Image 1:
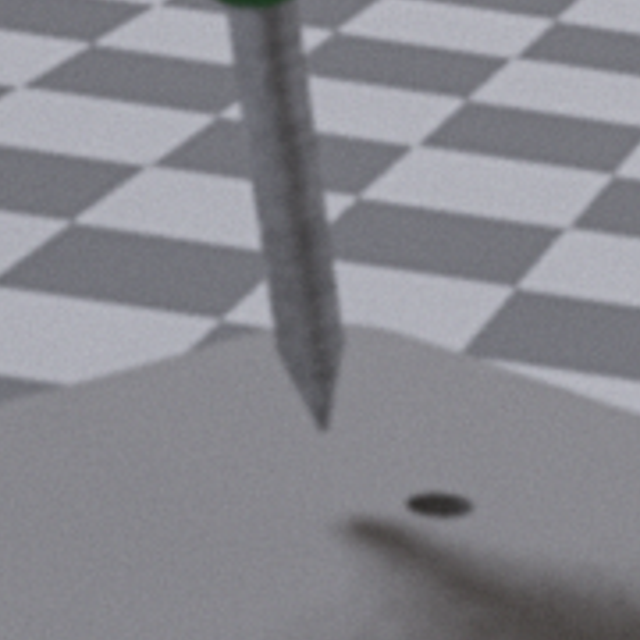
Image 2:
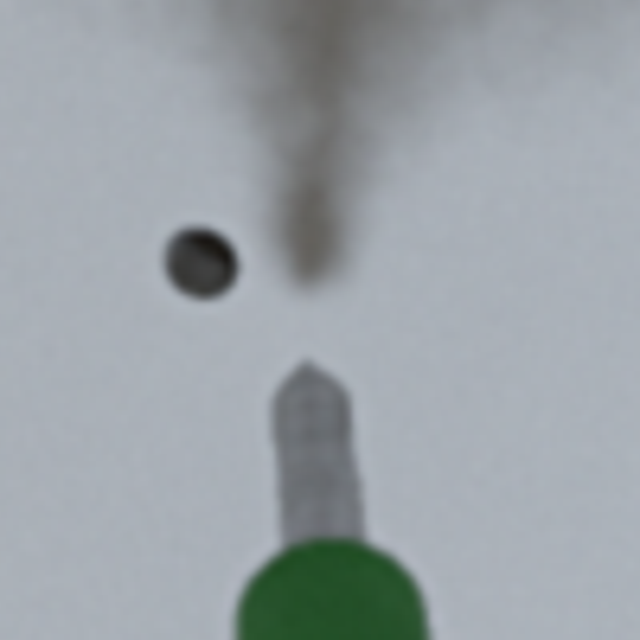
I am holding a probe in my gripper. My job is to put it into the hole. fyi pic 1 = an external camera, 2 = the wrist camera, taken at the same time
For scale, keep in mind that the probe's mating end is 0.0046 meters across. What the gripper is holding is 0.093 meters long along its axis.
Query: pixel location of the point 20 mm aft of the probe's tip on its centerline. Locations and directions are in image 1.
(286, 178)
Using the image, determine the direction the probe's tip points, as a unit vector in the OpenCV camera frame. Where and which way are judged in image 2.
[0.00, -0.34, 0.94]
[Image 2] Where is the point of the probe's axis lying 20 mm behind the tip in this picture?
(319, 498)
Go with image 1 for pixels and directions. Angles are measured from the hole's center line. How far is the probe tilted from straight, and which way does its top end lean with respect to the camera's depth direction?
12 degrees, top end toward the camera
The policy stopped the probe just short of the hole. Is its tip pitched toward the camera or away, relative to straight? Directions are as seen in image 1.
Its tip is pitched away from the camera.
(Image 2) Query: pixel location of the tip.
(307, 365)
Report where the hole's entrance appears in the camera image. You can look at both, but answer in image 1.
(439, 505)
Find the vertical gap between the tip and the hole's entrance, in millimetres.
6.3
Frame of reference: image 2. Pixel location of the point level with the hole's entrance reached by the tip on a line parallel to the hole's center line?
(331, 325)
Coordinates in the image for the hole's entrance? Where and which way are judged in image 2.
(200, 263)
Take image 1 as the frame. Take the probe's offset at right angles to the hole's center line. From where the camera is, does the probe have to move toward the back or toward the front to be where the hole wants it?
back
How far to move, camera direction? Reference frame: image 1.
2.6 mm away from the camera.
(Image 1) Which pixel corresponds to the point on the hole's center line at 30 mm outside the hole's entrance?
(473, 104)
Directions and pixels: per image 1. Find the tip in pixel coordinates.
(322, 429)
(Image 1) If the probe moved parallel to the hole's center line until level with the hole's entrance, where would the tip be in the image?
(316, 512)
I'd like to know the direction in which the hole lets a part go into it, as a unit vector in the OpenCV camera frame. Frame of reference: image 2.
[0.26, -0.37, 0.89]
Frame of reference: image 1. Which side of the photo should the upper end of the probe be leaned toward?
The right.
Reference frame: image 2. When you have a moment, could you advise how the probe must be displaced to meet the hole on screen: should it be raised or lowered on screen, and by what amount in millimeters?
Raised, 3.2 mm
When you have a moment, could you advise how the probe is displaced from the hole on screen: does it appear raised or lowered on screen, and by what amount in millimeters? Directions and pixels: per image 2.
Lowered, 3.2 mm
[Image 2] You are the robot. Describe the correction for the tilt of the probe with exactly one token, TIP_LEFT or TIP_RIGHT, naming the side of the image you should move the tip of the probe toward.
TIP_RIGHT
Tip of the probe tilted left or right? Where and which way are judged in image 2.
Left
